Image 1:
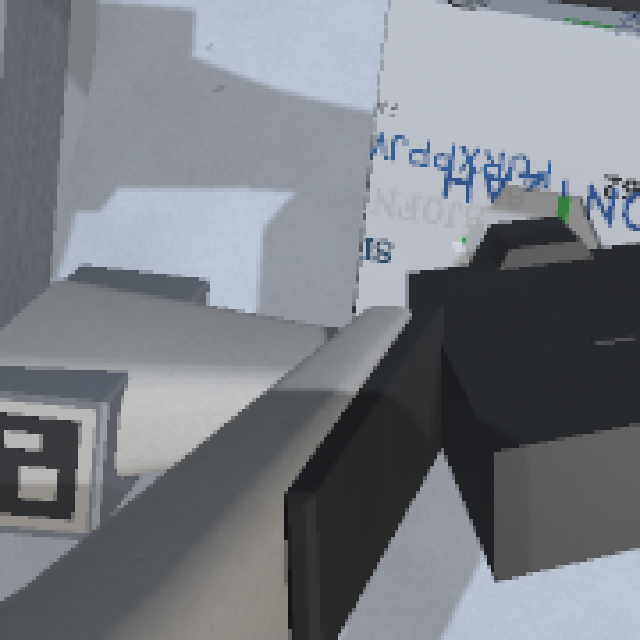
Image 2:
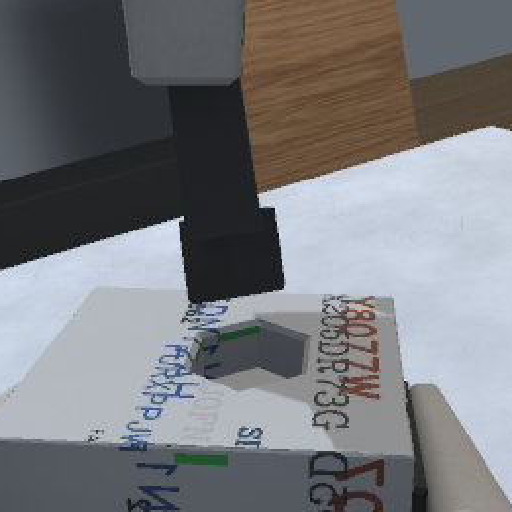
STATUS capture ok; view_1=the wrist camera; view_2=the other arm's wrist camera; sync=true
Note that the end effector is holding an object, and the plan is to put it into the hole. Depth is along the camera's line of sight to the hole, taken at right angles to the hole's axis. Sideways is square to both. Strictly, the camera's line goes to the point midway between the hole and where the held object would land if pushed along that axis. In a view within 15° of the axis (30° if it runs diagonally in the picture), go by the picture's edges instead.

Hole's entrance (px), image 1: (532, 256)
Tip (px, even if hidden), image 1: (523, 276)
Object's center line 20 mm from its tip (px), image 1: (572, 339)
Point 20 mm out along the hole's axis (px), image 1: (479, 347)
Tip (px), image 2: (239, 297)
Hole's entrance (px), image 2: (249, 351)
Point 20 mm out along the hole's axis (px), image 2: (247, 207)
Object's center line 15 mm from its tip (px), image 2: (223, 183)
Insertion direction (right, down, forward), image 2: [-0.02, 0.96, 0.28]
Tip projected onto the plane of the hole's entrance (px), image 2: (240, 347)
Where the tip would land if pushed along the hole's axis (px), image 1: (540, 246)
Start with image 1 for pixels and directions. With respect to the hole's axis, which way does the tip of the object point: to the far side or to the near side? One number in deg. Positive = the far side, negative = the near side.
+21
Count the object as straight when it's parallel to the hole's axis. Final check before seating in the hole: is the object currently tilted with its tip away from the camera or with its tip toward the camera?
It is tilted with its tip 21° away from the camera.
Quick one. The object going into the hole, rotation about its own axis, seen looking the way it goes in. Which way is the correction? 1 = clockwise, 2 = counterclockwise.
1
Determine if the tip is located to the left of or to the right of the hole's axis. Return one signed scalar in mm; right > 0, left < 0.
+0.3
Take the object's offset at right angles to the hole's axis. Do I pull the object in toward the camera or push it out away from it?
Push it out away from the camera, 1.5 mm.
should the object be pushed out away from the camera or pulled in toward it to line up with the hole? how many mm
pushed out away from the camera, 1.5 mm
